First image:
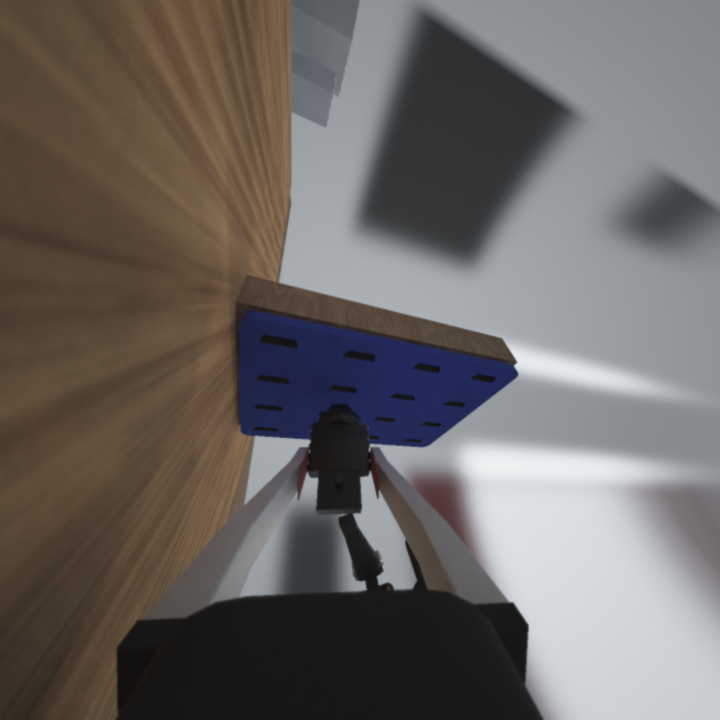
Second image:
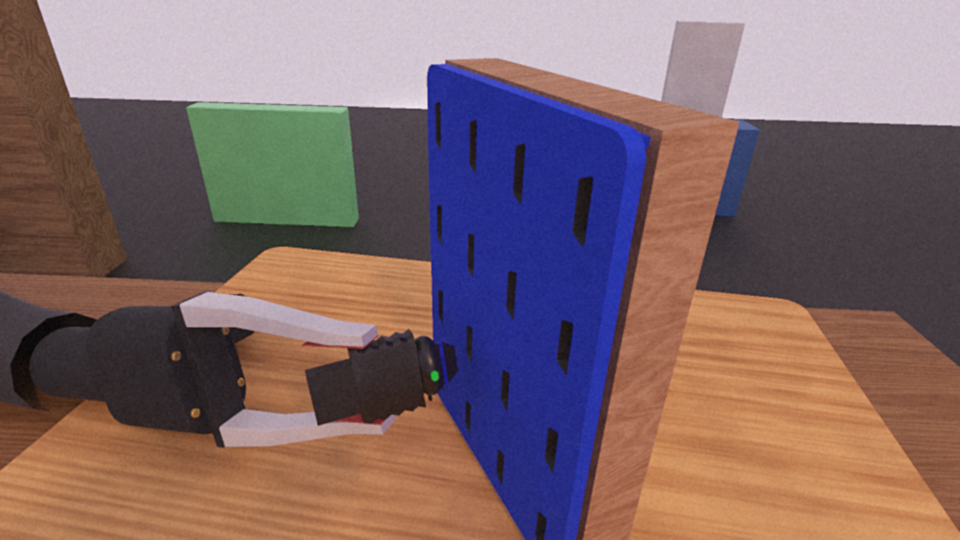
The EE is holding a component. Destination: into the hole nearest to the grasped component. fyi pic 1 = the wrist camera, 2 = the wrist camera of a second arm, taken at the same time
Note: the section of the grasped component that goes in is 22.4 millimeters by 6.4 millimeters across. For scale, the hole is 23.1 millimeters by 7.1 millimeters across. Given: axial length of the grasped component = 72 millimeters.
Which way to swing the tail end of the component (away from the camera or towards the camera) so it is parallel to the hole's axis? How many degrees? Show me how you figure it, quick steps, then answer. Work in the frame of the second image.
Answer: If it were straight, the component would be seen about 71° from end-on
It's seen about 76° from end-on
Its tail end leans 76 - 71 = 5° away from the camera, so its tip points towards the camera
Final answer: 5° towards

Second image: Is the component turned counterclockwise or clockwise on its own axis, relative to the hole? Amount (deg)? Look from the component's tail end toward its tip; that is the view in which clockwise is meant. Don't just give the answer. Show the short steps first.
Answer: Across its tip, its midline runs from [453, 345] to [457, 369]
Matched to the hole, that would run from [454, 346] to [455, 368]
So it's rolled about 15° counterclockwise
Final answer: 15° counterclockwise

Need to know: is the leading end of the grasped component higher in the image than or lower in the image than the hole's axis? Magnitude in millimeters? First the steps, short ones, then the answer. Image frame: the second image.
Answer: Tip at [455, 357], hole at [469, 342]
Gap along the axis ≈ 11.0 mm
Pushed straight in, it lands at [474, 352]
Its miss has a component of 10.5 px down in the image
Scale that way ≈ 1.93 px/mm
Offset = 10.5 / 1.93 = 5.4 mm
Final answer: 5.4 mm lower

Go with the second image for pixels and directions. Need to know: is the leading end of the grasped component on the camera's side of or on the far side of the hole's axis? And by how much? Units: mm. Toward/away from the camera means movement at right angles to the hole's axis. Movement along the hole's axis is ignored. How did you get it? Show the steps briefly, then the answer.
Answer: The second image: tip at [455, 357], hole at [469, 342]
The first image: tip at [339, 405], hole at [343, 389]
Let g be the gap along the axis, d the offset away from the second image's camera, and s the offset downward in the second image
s ≈ 5.4 mm
In the second image it looks 8.8 mm out along the axis: 0.94 g + 0.35 d = 8.8
In the first image it looks 12.4 mm out along the axis: 0.82 g - 0.53 d + 0.22 s = 12.4
Solving: g = 10.9 mm, d = -4.2 mm
Final answer: 4.2 mm to the camera's side
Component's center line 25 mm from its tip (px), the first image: [339, 435]
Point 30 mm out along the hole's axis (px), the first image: [345, 424]
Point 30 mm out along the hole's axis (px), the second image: [415, 357]
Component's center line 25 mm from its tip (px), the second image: [407, 370]
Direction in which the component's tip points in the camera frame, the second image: [0.92, -0.21, 0.32]
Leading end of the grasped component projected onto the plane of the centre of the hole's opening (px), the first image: [339, 393]

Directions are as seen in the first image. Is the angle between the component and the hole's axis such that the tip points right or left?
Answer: Right

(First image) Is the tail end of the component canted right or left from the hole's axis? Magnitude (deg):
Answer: 2° left

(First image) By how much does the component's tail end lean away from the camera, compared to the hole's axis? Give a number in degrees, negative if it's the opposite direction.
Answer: -4

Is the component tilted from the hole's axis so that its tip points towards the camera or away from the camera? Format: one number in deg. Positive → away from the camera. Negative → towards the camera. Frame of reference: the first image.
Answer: 4
